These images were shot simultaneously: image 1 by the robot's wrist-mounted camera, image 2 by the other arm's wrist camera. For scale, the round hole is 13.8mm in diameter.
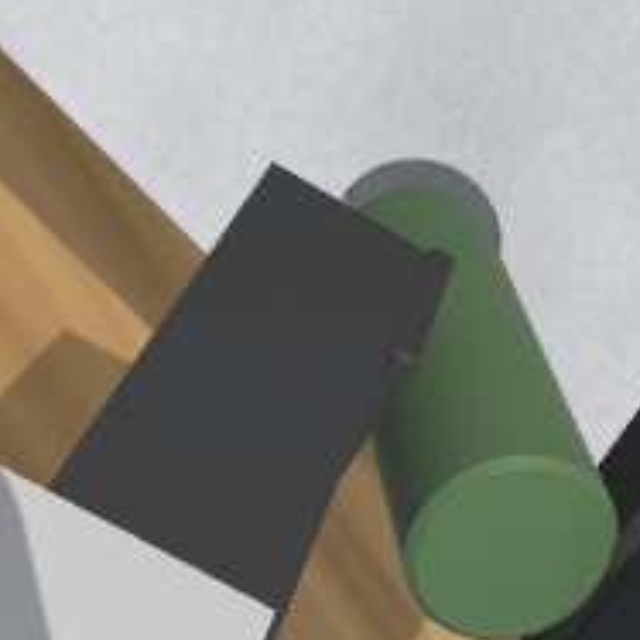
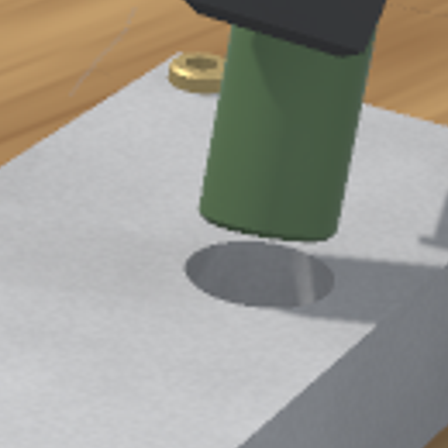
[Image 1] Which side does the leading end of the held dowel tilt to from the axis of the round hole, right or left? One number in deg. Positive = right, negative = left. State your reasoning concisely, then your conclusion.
Leading end at (411, 257)
30 mm back along its center line: (480, 454)
If it were straight, that would be at (368, 390)
The difference has a component of 126.3 px right
At about 16.01 px/mm, that's 126.3 / 16.01 = 7.9 mm
Its back end leans asin(7.9 / 30) = 15° that way, so its leading end points left
=> -15
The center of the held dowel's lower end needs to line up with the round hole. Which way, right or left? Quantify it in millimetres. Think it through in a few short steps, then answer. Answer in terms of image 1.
Leading end at (411, 257), round hole at (415, 241)
Gap along the axis ≈ 4.7 mm
Pushed straight in, it lands at (416, 241)
Its miss has a component of 0.7 px right
Scale that way ≈ 12.52 px/mm
Offset = 0.7 / 12.52 = 0.1 mm
=> 0.1 mm left
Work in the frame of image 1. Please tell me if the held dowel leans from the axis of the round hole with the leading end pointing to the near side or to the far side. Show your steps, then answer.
Leading end at (411, 257)
30 mm back along its center line: (480, 454)
If it were straight, that would be at (368, 390)
The difference has a component of 38.4 px to the far side
At about 15.07 px/mm, that's 38.4 / 15.07 = 2.5 mm
Its back end leans asin(2.5 / 30) = 5° that way, so its leading end points to the near side
=> near side
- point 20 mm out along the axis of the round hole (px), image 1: (391, 317)
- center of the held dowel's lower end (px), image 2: (266, 227)
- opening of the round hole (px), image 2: (259, 274)
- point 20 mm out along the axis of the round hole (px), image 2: (287, 70)
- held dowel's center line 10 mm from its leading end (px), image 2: (286, 118)
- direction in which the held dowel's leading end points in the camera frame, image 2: [-0.13, 0.94, 0.31]
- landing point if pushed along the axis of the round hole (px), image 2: (259, 273)
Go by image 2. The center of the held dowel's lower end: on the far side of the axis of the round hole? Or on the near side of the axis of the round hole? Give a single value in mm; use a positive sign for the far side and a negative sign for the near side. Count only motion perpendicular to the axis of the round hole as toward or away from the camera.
+0.1
